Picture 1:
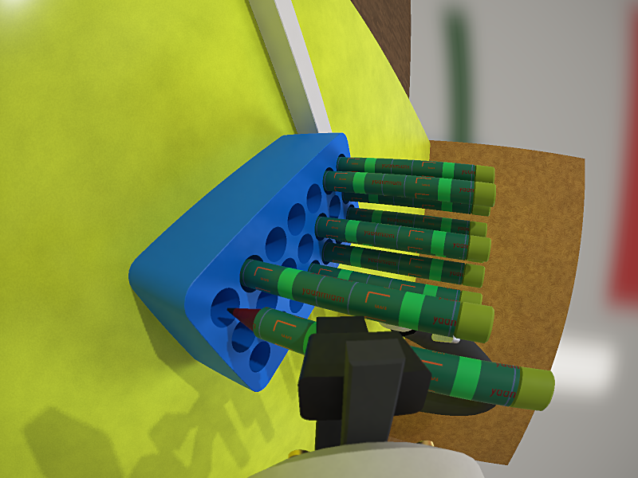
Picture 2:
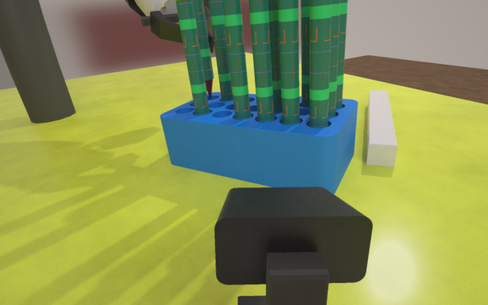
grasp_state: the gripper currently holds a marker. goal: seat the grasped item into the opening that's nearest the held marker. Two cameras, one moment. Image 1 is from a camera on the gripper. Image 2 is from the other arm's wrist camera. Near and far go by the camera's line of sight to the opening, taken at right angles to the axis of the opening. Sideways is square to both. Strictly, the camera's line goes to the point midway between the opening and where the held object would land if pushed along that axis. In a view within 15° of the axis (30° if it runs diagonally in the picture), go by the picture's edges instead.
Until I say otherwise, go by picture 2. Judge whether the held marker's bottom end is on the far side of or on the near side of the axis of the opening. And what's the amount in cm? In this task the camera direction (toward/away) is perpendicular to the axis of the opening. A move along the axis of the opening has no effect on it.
0.14 cm to the near side
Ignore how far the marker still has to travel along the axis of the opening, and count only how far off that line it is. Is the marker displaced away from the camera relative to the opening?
No
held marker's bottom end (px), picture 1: [227, 309]
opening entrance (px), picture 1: [225, 308]
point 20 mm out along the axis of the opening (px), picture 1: [257, 319]
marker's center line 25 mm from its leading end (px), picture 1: [268, 324]
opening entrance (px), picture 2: [210, 97]
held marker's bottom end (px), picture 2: [210, 98]
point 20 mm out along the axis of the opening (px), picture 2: [208, 80]
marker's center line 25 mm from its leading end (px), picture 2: [207, 76]
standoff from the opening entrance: 0.02 cm
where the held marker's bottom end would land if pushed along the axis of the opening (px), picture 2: [210, 98]
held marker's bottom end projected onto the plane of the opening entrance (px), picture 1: [227, 309]
